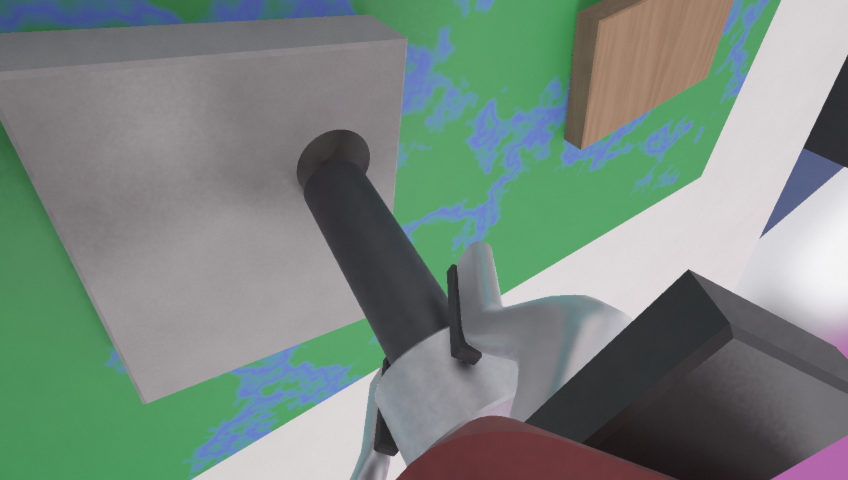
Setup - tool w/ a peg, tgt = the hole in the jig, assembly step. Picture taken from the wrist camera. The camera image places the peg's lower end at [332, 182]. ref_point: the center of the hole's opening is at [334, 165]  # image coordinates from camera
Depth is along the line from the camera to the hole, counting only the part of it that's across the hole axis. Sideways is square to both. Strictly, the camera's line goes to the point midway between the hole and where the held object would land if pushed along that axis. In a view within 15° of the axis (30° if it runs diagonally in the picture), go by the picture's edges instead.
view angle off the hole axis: 38.8 degrees
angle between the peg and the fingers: 33.1 degrees
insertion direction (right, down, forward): [-0.53, -0.59, 0.61]
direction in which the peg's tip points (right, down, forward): [-0.47, -0.68, 0.56]
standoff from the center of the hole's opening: 2 mm
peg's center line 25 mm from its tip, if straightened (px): [379, 241]
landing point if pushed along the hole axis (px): [329, 179]

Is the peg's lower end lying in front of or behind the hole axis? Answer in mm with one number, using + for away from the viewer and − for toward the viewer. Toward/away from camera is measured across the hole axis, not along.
2

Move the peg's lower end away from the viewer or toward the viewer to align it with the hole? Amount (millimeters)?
toward, 2 mm

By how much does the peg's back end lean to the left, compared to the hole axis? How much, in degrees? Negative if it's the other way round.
6.0

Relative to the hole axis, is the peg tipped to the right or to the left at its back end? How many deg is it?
left, 6.0 degrees

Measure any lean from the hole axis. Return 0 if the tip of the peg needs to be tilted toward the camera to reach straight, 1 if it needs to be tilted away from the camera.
1

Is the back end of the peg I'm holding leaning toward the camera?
No.

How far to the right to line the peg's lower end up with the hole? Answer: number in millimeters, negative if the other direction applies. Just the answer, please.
3

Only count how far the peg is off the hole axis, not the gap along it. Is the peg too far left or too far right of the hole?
left
